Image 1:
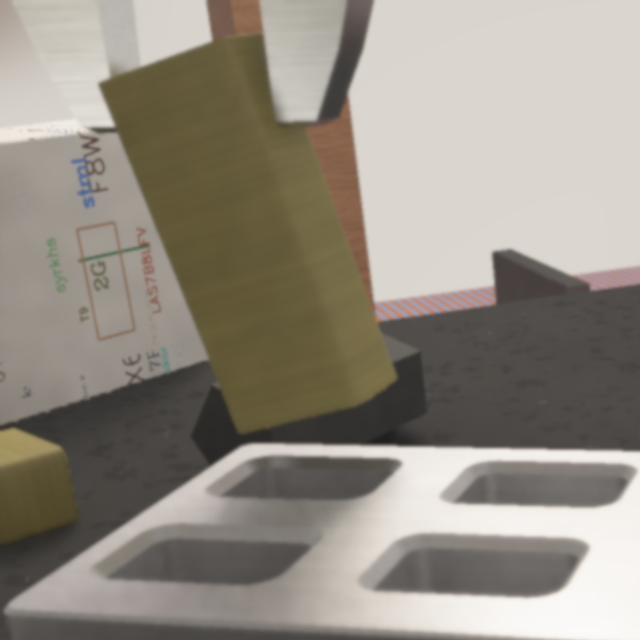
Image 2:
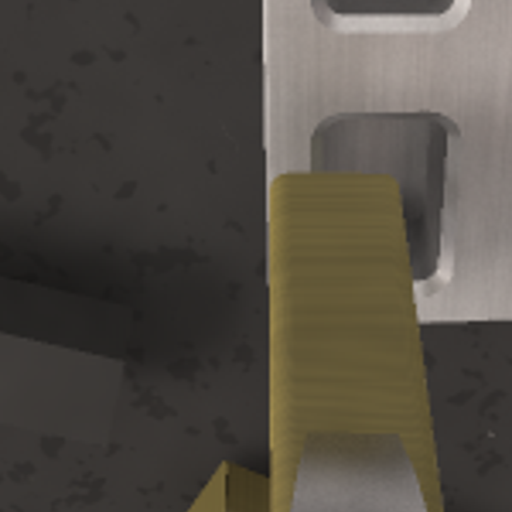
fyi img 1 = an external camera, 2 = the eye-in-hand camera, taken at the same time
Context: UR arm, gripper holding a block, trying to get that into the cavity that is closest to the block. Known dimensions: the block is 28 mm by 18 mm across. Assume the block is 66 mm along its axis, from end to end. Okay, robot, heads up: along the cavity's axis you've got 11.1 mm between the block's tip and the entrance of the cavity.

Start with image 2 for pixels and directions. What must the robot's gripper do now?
Tilt the block's back end 14.0° toward the camera, pivoting on its tip. Shift the block 8.7 mm right and 1.5 mm away from the camera. Then slide it straight in.
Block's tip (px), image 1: (319, 405)
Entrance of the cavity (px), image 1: (305, 476)
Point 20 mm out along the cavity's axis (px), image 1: (290, 373)
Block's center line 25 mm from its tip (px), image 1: (270, 279)
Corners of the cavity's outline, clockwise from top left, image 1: (208, 492), (258, 457), (398, 461), (357, 497)
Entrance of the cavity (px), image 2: (384, 209)
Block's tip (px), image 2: (331, 245)
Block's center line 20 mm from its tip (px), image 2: (337, 350)
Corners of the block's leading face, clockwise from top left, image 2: (270, 171), (400, 172), (384, 309), (269, 309)
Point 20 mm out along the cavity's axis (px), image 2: (397, 277)
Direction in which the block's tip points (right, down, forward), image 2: [-0.05, -0.67, 0.74]
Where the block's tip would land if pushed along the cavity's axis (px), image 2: (327, 209)
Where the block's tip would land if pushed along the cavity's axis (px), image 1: (326, 460)
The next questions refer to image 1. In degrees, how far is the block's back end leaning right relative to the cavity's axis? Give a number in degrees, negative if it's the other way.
-12.5
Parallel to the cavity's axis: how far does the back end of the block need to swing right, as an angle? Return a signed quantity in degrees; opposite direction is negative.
+12.5
